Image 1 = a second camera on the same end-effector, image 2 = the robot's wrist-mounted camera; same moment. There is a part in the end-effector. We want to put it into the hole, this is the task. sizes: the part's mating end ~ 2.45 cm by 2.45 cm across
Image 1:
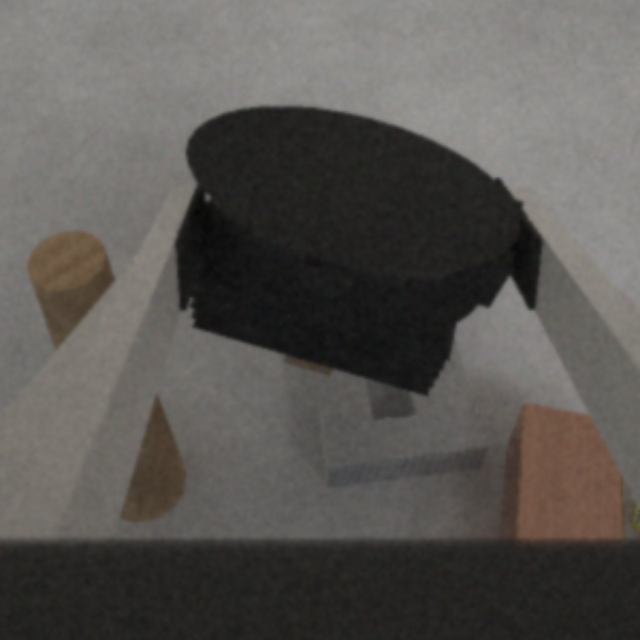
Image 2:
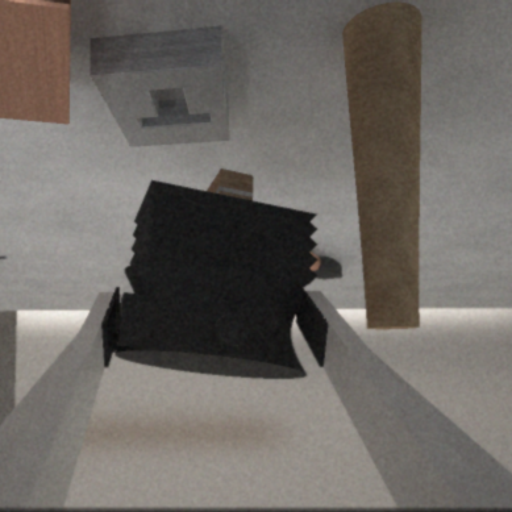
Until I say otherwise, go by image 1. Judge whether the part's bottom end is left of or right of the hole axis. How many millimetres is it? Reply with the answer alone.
Left, 16.2 mm
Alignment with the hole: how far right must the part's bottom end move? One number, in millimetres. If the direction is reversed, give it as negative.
16.2
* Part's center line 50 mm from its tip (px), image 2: (214, 341)
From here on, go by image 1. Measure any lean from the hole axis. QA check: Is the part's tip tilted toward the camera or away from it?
The tip is tilted 10.7° away from the camera.
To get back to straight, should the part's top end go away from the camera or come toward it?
Away
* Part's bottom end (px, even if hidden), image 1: (321, 322)
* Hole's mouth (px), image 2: (171, 109)
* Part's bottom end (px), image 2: (223, 190)
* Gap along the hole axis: 29.6 mm
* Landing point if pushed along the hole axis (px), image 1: (320, 389)
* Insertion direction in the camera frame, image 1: [0.01, 0.67, 0.75]
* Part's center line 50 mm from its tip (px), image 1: (346, 207)
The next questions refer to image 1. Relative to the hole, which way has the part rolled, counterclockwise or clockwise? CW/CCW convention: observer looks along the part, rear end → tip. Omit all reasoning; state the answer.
Clockwise
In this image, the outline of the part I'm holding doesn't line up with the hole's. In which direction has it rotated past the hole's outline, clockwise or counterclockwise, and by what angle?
Clockwise, 22.7°.
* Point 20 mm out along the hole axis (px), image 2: (171, 167)
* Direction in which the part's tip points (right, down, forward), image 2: [0.08, -0.96, 0.27]
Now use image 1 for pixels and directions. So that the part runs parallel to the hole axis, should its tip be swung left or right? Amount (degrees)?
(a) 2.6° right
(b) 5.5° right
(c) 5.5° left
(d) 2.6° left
b
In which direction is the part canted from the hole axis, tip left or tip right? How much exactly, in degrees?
Left, 5.5°
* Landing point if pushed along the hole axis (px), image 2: (222, 101)
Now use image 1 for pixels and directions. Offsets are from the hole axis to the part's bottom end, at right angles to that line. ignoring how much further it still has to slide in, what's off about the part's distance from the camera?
it's too close
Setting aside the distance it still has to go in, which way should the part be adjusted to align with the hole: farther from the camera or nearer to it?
Farther
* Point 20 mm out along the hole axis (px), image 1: (390, 329)
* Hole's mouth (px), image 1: (385, 374)
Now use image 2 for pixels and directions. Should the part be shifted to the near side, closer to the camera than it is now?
No
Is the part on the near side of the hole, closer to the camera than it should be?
Yes
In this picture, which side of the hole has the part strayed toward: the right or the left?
It has strayed toward the right.
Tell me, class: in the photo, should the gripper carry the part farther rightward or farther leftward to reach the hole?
It should carry it farther leftward.
